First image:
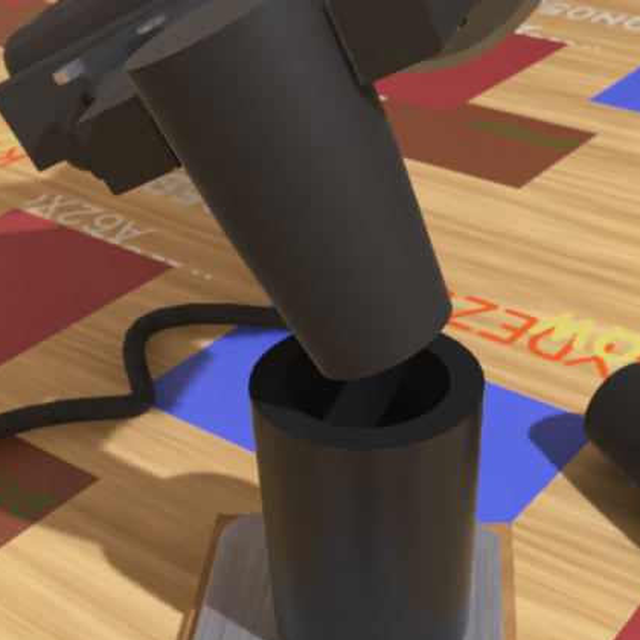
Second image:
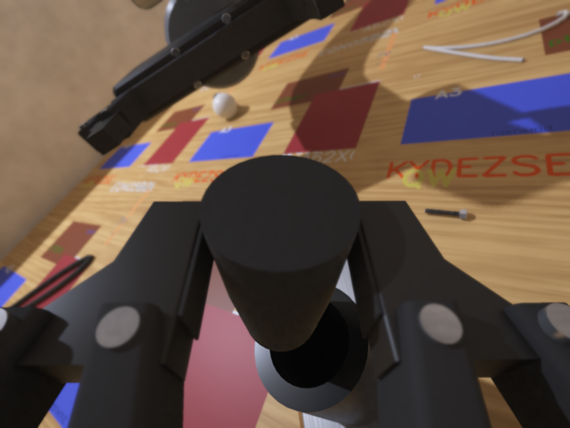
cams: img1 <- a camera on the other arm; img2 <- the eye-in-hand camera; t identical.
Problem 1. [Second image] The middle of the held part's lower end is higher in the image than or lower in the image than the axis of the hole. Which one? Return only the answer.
higher
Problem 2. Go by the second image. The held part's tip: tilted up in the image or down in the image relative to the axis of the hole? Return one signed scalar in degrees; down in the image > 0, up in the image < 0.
0.9
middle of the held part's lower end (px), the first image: [384, 335]
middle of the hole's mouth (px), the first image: [366, 379]
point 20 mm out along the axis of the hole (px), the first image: [363, 253]
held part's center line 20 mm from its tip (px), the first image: [318, 204]
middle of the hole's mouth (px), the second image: [307, 338]
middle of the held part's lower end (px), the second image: [280, 312]
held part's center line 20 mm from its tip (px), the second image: [280, 277]
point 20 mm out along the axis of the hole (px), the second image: [278, 314]
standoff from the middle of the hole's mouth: 1.04 cm
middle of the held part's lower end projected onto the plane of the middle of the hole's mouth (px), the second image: [295, 324]
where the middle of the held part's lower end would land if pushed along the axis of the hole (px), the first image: [385, 398]
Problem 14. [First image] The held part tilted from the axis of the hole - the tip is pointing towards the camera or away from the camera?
towards
